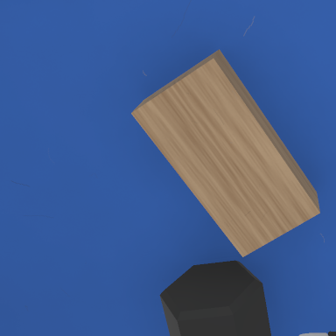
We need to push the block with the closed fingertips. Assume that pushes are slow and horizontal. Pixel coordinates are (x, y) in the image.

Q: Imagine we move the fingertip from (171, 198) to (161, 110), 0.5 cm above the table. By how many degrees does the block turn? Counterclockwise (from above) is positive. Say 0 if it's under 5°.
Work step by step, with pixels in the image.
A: In the image, it goes mostly up.
The center of mass is at (231, 155). Projected to the push's height, it's at (232, 150).
The push's line passes left of the center of mass.
Pushing up, left of the center of mass, turns it clockwise.
Answer: -16
